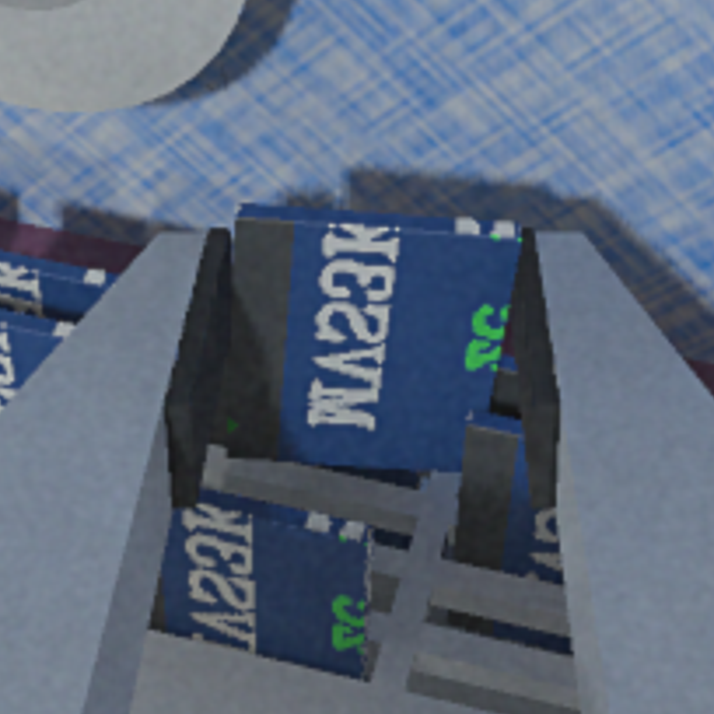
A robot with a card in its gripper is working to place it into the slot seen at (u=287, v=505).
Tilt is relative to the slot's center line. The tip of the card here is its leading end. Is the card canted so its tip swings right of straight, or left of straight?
Left

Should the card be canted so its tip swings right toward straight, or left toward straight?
Right

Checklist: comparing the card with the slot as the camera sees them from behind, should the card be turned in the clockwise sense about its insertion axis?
Yes

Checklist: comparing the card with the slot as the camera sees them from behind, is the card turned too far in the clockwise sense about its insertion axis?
No

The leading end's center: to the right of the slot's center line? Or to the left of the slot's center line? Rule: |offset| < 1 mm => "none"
right

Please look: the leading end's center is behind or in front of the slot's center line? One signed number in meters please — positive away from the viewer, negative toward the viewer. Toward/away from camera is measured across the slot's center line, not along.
-0.0018

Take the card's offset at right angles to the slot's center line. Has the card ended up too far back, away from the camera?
No
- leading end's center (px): (351, 458)
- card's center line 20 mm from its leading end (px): (368, 317)
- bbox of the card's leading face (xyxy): [225, 442, 474, 475]
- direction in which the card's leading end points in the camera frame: [-0.10, 0.75, 0.65]
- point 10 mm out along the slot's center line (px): (287, 441)
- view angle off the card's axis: 38 deg
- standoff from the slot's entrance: 0.0097 m
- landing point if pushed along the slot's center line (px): (349, 520)
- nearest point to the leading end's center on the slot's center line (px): (287, 443)
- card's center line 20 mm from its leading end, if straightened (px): (355, 314)
